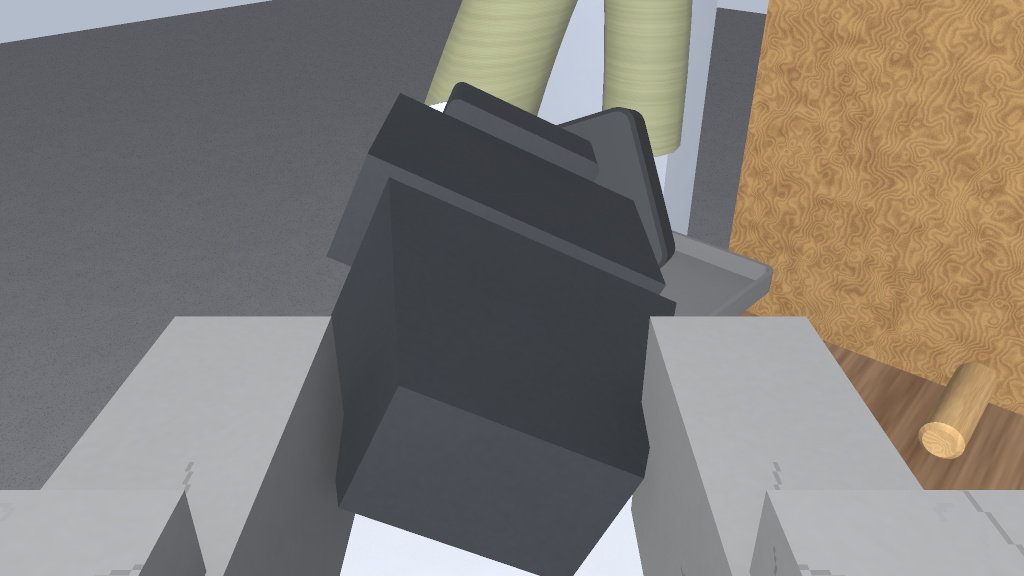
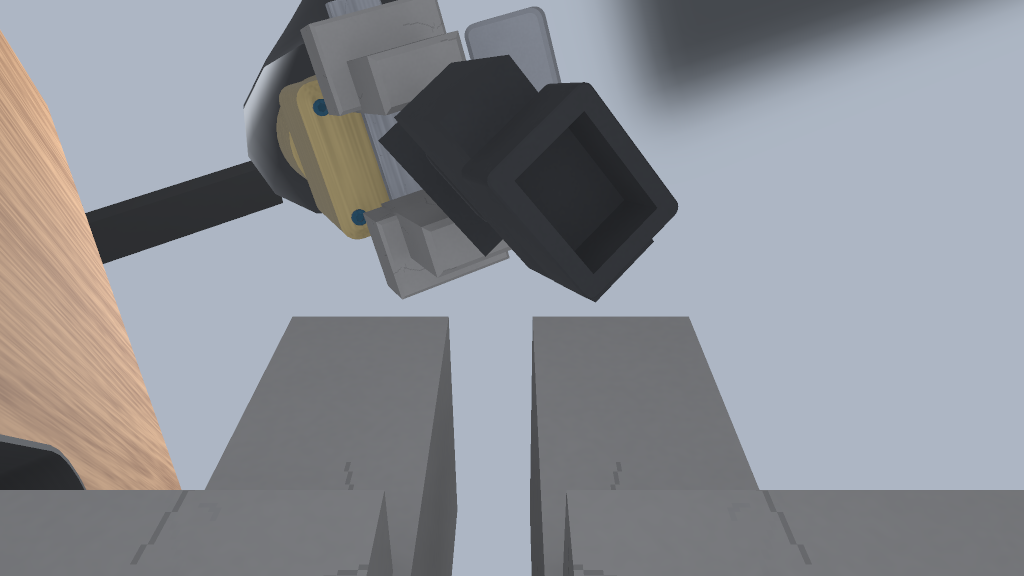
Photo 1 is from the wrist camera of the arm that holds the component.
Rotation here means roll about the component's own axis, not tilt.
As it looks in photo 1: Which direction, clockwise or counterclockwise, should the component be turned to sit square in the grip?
Counterclockwise
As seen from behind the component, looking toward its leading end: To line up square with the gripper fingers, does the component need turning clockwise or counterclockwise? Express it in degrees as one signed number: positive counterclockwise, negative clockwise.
+25
